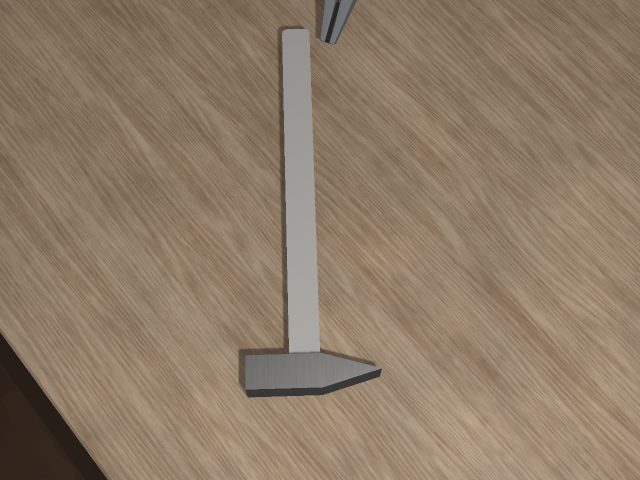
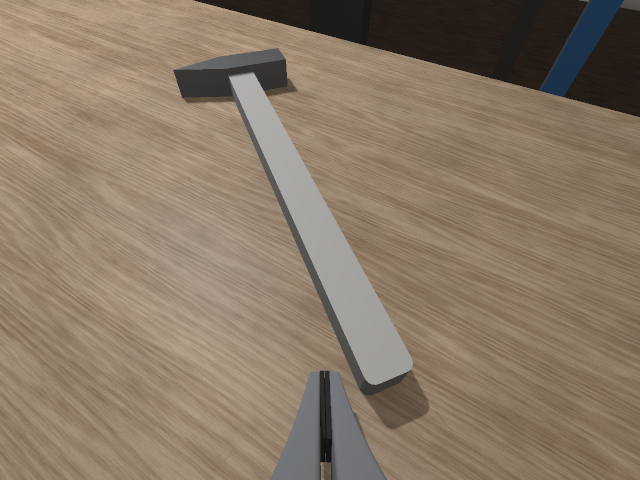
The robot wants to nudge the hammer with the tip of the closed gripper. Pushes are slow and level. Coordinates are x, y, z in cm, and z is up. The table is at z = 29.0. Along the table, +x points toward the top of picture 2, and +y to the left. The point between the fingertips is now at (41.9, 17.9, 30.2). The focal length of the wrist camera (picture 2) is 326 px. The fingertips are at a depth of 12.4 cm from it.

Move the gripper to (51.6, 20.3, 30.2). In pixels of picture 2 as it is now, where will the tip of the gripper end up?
(278, 197)

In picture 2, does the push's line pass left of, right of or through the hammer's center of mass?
Through it

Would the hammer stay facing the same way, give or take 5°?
Yes.
